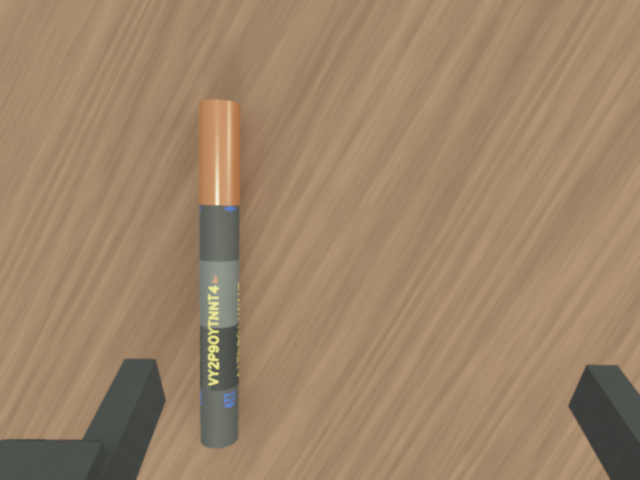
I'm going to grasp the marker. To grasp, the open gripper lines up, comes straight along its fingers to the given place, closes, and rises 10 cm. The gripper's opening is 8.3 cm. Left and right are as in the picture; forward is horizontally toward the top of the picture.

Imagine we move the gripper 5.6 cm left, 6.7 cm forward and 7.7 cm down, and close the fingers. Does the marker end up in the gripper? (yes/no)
no

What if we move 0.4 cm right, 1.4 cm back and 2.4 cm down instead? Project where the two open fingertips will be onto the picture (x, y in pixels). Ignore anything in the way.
(212, 388) and (530, 392)

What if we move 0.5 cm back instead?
(164, 396) and (571, 402)

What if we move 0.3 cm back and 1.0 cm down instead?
(180, 366) and (546, 371)

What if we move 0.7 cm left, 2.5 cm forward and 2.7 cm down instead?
(169, 240) and (489, 244)

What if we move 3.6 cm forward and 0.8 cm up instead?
(139, 193) and (612, 200)

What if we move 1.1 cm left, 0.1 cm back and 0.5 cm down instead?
(119, 369) and (506, 374)
